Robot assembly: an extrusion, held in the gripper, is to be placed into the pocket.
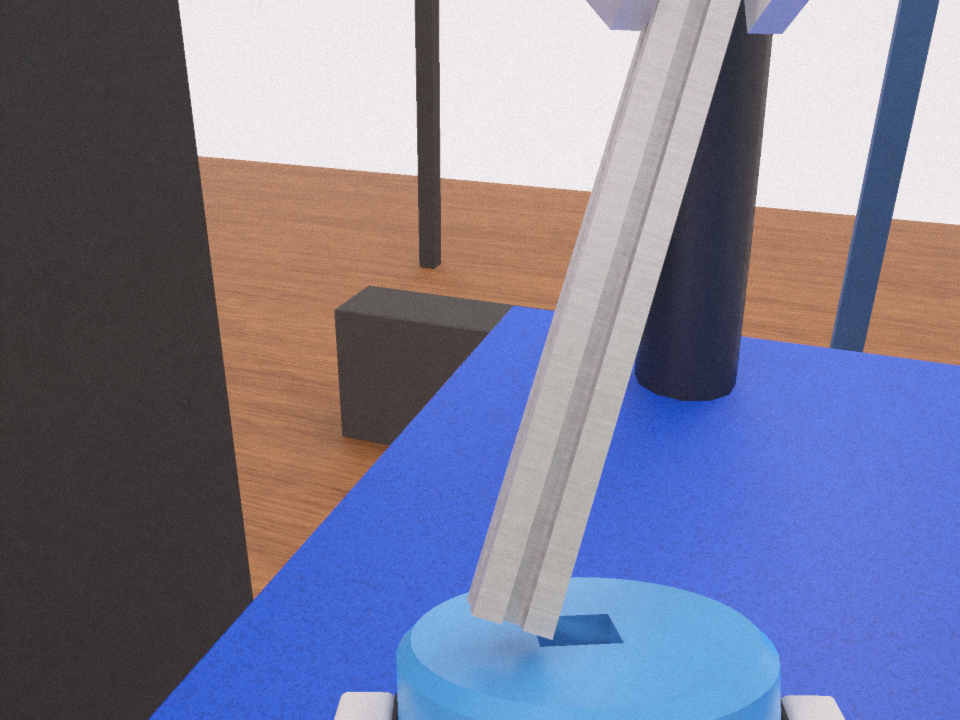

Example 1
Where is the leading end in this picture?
x=507, y=618

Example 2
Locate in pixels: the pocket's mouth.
x=575, y=629

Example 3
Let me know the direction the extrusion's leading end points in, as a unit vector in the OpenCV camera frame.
[-0.30, 0.95, -0.10]

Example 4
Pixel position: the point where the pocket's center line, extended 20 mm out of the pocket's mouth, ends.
x=572, y=479

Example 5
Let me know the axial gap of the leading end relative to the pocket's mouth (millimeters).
4.2 mm

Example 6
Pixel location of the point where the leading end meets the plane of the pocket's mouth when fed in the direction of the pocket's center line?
x=508, y=651

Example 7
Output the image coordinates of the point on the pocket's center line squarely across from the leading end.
x=574, y=598

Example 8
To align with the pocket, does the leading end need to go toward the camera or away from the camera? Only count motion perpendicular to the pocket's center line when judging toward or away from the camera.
away

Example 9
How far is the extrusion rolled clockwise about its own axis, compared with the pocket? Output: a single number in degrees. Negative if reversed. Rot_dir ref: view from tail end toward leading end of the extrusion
-1

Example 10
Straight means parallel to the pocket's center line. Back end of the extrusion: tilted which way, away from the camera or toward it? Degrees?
Away from the camera, 10°

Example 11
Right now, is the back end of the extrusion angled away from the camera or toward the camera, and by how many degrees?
Away from the camera, 10 degrees

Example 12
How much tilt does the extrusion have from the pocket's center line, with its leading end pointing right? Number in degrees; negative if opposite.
-18

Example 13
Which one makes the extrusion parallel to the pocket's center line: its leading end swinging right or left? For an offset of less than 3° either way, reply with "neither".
right

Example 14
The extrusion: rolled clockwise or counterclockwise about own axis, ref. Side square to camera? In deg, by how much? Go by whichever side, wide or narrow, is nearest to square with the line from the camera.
counterclockwise, 10°
